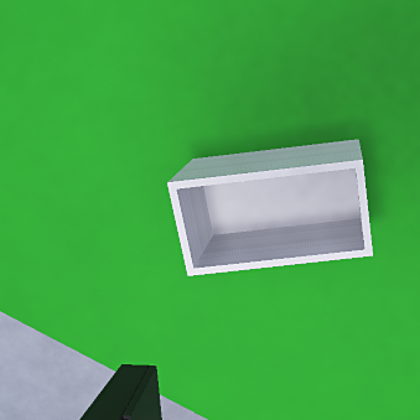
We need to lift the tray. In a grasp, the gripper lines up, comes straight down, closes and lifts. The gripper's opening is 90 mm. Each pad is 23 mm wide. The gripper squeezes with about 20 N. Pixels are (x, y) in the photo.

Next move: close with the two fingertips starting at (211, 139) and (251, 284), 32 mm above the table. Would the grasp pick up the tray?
Yes
